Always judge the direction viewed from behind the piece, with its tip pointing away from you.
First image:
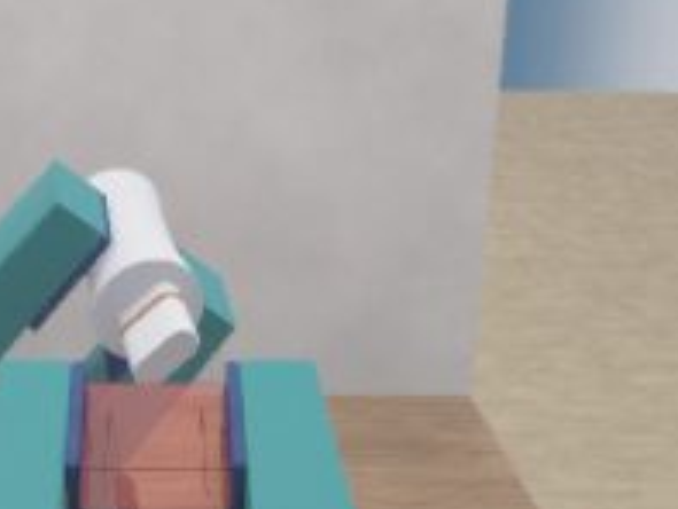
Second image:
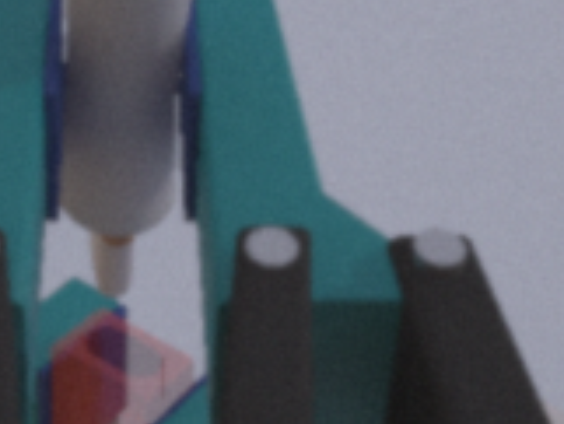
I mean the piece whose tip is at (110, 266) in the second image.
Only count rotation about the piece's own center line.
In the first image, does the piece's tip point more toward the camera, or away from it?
Toward
